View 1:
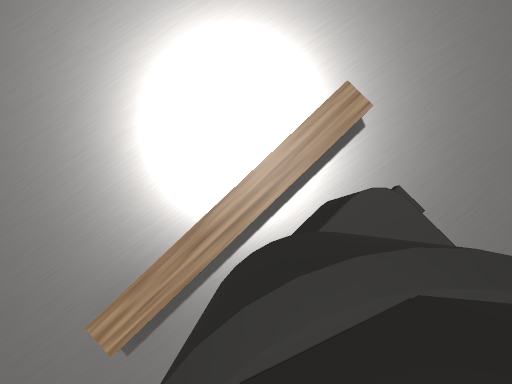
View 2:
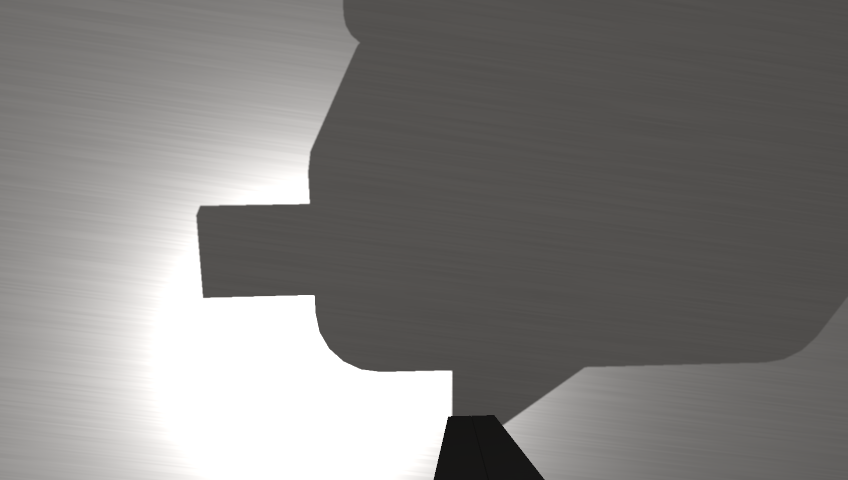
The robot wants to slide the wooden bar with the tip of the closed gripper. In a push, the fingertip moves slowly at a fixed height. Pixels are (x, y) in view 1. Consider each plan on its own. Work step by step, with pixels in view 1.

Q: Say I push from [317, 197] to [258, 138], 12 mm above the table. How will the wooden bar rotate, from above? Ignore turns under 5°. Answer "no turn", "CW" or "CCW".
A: Center of mass: [235, 213]
Looking along the push, its line passes 49 mm right of the center of mass.
Pushing on the right turns it counterclockwise.
Answer: CCW

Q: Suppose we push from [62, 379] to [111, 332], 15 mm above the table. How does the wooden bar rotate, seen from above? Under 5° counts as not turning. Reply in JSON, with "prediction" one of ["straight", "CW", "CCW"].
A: Center of mass: [235, 213]
The line of the push goes through the center of mass.
That leaves almost no lever to turn it.
Answer: {"prediction": "straight"}

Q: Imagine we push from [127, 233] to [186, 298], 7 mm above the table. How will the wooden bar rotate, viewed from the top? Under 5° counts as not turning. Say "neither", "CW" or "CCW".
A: Center of mass: [235, 213]
Looking along the push, its line passes 65 mm right of the center of mass.
Pushing on the right turns it counterclockwise.
Answer: CCW
